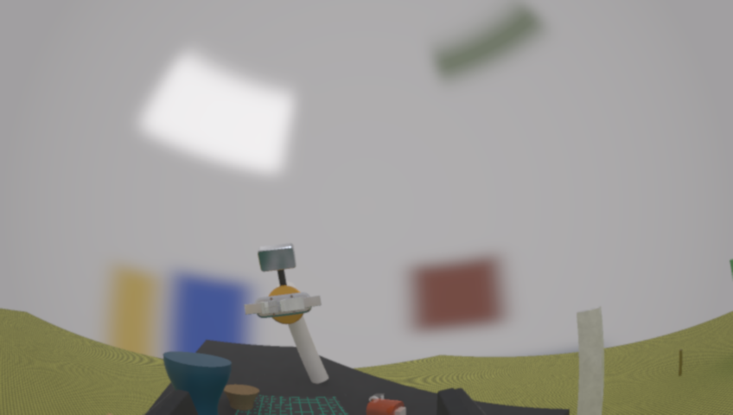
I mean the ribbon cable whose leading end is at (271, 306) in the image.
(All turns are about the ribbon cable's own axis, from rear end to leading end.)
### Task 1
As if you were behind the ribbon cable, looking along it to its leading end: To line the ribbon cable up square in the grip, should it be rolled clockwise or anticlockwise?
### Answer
Anticlockwise

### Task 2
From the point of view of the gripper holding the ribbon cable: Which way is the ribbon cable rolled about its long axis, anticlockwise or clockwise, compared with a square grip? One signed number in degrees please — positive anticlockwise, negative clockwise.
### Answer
-6
